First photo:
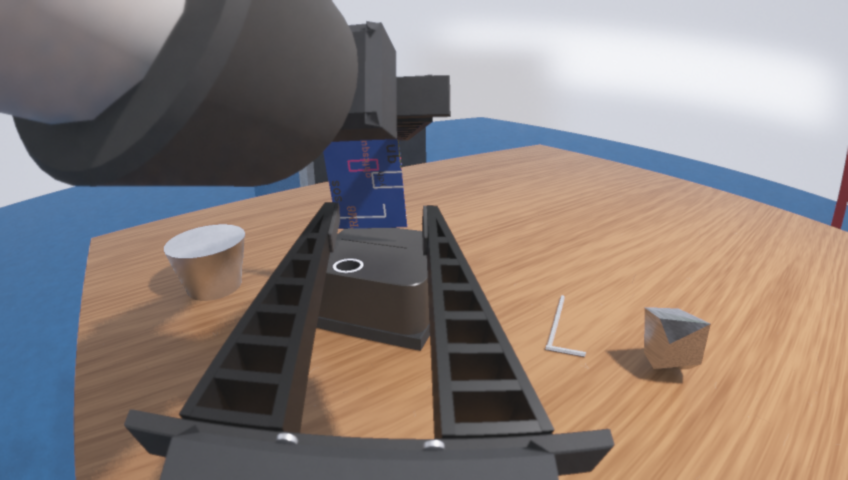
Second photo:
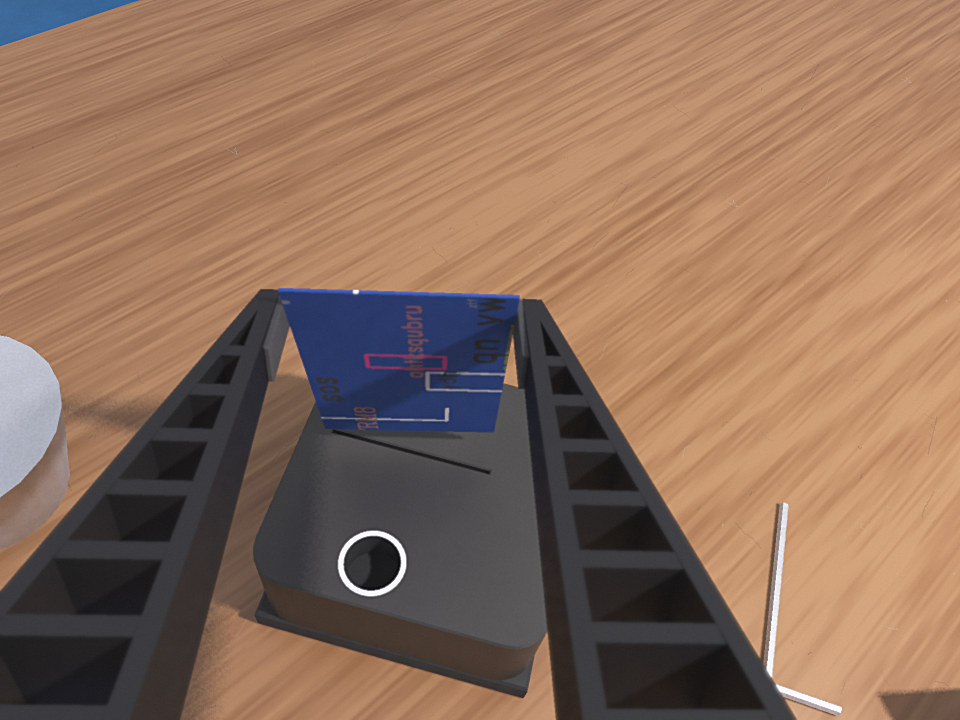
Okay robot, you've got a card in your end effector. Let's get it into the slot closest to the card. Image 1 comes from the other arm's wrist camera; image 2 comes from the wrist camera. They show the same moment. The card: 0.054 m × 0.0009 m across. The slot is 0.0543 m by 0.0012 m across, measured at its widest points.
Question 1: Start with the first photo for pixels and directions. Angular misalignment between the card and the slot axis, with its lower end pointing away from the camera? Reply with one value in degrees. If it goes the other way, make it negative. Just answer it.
9
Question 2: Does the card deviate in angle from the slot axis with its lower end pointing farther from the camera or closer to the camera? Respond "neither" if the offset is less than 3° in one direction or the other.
farther
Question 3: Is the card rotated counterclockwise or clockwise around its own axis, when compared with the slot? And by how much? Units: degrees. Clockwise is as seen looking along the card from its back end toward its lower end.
counterclockwise, 14°
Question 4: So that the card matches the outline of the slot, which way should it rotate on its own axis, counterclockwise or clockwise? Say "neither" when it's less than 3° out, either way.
clockwise
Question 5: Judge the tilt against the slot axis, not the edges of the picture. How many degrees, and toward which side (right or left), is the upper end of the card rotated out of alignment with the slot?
4° to the left
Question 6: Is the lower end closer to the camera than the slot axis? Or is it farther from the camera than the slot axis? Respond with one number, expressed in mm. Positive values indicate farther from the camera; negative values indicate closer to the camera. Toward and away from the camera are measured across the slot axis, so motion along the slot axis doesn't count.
1.2
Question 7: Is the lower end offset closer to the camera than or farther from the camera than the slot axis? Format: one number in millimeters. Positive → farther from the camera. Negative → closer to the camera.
1.2
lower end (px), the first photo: (371, 228)
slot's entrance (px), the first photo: (373, 243)
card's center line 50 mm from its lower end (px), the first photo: (363, 166)
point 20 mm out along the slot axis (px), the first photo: (371, 218)
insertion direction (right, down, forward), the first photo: [0.01, 0.92, 0.39]
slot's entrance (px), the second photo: (410, 450)
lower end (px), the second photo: (410, 429)
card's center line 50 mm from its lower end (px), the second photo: (405, 362)
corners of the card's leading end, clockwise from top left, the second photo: (329, 426), (489, 430), (489, 432), (329, 429)
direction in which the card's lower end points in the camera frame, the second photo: [-0.05, 0.44, 0.90]
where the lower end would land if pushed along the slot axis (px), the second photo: (409, 447)
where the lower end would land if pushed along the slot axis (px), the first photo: (372, 242)
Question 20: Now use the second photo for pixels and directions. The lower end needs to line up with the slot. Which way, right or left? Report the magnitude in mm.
right, 0.5 mm
